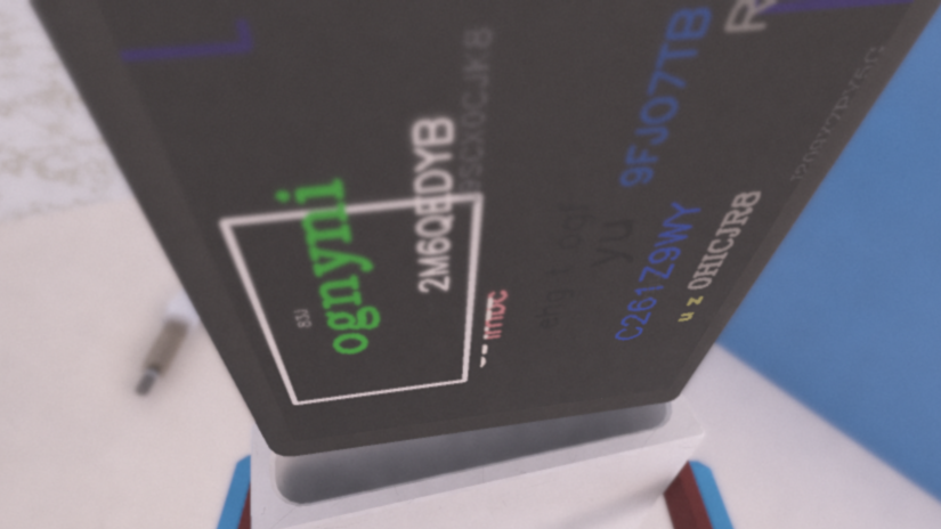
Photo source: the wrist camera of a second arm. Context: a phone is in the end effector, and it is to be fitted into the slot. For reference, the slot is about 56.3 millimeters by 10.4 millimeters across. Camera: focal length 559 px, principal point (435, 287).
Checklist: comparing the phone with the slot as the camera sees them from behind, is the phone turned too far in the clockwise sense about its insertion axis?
Yes
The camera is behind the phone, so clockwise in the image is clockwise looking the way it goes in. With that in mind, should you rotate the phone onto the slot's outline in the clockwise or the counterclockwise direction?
Rotate it in the counterclockwise direction.
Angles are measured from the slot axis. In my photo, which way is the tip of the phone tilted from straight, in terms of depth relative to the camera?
Away from the camera
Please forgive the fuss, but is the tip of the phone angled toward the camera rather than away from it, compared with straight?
No
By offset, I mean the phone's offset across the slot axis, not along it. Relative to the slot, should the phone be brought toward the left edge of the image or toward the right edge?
It should be brought toward the right edge.
